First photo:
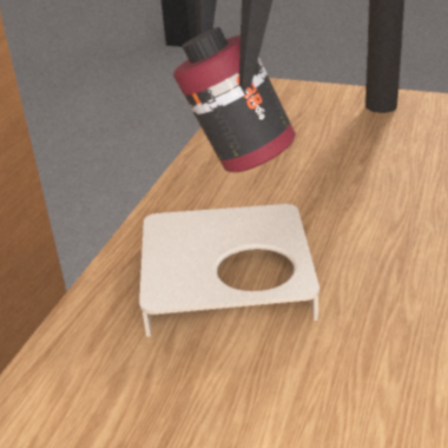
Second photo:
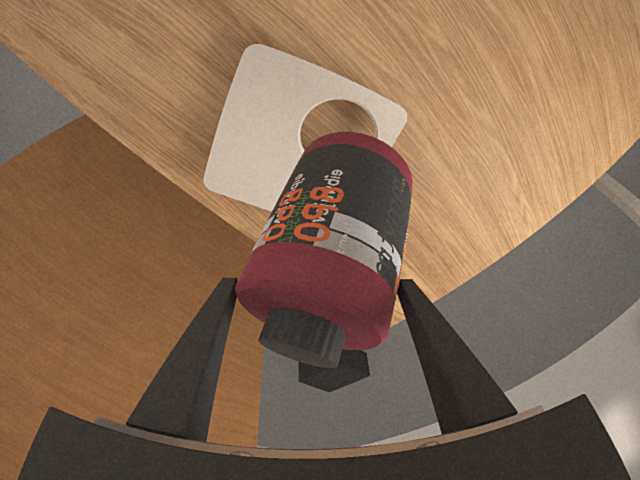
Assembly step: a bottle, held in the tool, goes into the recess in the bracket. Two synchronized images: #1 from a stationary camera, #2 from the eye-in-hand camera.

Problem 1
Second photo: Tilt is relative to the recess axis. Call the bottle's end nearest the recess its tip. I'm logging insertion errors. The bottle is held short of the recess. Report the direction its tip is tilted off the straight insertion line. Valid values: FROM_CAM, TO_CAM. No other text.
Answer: TO_CAM
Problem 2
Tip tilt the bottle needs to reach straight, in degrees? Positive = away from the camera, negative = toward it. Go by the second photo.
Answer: +11°
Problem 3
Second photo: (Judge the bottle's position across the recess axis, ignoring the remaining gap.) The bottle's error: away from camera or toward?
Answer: Toward the camera.
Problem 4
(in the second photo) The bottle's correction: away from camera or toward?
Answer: Away from the camera.
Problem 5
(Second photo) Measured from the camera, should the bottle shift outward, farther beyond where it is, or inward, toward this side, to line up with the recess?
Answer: Outward
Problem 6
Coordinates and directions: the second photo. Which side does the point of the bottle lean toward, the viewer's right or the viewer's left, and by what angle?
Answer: The viewer's right, 23°
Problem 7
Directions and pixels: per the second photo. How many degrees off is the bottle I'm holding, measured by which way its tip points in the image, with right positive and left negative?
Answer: 23°
